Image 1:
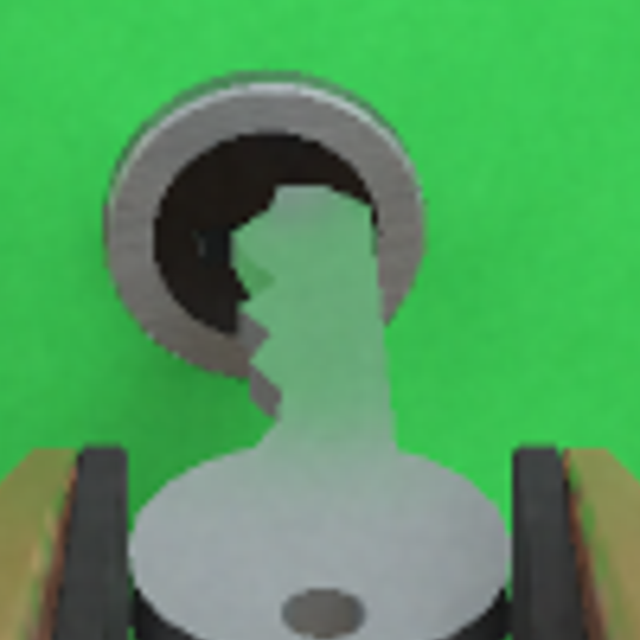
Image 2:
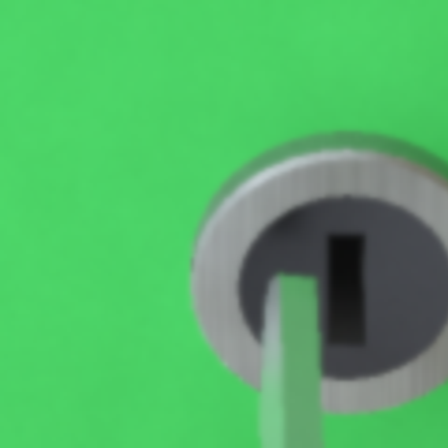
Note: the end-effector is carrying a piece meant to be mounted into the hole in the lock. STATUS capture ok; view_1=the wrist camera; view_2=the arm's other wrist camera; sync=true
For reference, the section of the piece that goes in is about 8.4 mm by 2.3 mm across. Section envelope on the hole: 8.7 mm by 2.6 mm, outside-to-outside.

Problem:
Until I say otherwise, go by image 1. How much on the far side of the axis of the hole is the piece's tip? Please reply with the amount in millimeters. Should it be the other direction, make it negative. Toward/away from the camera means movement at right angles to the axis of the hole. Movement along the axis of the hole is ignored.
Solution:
-4.2

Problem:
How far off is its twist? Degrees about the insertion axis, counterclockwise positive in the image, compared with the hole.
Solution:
-10

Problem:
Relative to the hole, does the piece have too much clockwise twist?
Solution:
Yes.

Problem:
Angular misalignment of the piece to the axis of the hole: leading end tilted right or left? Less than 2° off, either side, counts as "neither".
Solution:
right

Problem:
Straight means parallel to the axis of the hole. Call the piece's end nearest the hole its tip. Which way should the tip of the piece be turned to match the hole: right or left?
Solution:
Left

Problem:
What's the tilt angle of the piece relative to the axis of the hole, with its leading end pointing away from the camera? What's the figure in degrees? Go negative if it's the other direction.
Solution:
-1

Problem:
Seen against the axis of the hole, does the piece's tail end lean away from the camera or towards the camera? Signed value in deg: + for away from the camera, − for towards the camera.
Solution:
1

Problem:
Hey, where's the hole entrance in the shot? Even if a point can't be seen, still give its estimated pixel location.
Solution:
[266, 236]

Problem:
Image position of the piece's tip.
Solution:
[299, 202]

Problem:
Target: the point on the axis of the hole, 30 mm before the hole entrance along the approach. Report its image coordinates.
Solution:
[298, 489]

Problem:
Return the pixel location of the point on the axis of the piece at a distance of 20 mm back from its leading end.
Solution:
[309, 369]

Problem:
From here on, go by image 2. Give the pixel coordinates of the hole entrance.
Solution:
[346, 288]

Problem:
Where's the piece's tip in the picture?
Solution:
[285, 299]

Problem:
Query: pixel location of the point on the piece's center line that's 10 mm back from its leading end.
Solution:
[288, 412]

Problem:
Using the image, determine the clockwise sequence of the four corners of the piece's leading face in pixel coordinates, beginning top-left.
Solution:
[270, 281], [306, 285], [299, 317], [264, 313]

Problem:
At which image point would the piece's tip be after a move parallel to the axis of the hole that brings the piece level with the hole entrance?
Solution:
[284, 256]

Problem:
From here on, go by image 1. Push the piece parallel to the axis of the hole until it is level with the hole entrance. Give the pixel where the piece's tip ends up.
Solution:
[295, 171]
